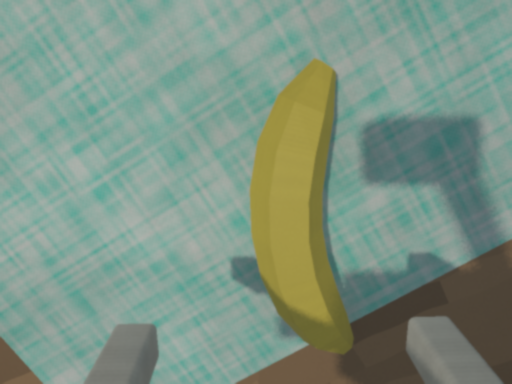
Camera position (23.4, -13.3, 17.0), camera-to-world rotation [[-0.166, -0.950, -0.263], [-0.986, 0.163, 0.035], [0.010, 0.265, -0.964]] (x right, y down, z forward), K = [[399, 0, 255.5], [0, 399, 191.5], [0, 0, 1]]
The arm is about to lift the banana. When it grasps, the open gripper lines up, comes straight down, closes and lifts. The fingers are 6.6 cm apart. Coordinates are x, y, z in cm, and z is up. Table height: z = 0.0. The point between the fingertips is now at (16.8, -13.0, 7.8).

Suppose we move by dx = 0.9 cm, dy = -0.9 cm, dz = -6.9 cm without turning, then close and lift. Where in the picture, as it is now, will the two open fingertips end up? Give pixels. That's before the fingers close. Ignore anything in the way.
(209, 218) and (364, 214)

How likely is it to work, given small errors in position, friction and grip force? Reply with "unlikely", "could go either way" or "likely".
likely
